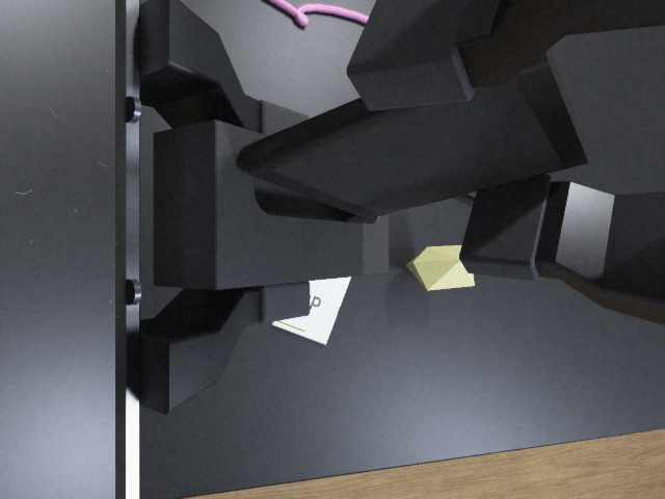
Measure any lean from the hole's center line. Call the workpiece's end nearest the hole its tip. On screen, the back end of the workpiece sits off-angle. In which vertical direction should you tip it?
Down
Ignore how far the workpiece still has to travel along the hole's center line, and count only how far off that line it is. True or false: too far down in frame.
False
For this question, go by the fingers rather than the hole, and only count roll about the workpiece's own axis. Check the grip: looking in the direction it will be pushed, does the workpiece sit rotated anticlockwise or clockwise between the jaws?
It sits rotated anticlockwise between the jaws.
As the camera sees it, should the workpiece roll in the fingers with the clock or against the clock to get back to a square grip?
with the clock
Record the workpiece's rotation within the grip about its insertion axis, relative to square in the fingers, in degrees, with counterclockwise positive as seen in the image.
+20°
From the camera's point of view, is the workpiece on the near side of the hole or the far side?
The near side.
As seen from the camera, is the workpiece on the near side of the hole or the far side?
near
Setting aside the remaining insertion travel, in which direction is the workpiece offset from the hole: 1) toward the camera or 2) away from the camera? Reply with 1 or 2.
1
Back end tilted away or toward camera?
away
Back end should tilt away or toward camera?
toward
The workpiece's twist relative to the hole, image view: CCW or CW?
CW
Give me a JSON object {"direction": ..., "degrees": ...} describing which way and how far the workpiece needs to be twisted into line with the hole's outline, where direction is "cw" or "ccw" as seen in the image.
{"direction": "ccw", "degrees": 8}
